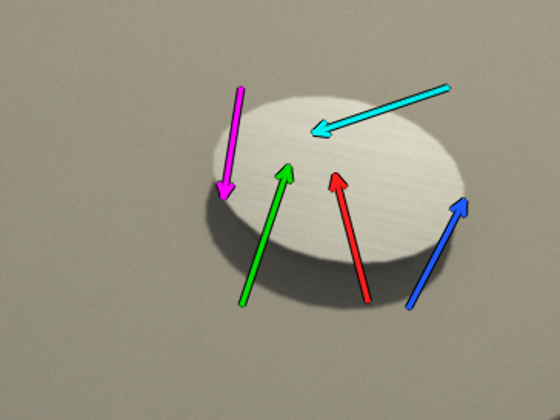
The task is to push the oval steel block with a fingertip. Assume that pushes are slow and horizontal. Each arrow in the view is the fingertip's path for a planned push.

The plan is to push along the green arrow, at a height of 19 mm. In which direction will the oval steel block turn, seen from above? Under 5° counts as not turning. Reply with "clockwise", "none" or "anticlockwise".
clockwise
